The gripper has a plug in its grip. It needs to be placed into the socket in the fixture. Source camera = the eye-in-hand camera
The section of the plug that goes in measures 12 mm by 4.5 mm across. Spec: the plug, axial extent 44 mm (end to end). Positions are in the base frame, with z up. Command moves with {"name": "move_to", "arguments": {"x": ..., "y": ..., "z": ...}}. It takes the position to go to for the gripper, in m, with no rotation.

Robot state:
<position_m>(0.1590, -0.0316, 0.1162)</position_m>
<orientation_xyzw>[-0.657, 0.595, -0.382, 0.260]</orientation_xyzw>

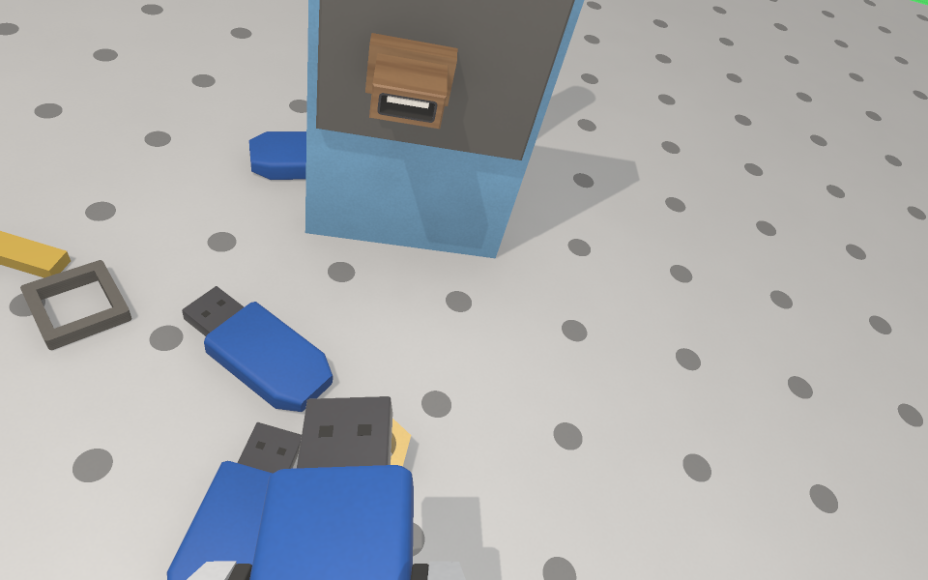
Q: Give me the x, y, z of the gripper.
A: (0.1590, -0.0316, 0.1162)
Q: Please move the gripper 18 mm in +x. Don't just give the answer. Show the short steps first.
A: Now at (0.1590, -0.0316, 0.1162)
Move by (0.0180, 0.0000, 0.0000)
x: 0.1590 + 0.0180 = 0.1770
y: -0.0316 + 0.0000 = -0.0316
z: 0.1162 + 0.0000 = 0.1162
Answer: {"name": "move_to", "arguments": {"x": 0.1770, "y": -0.0316, "z": 0.1162}}
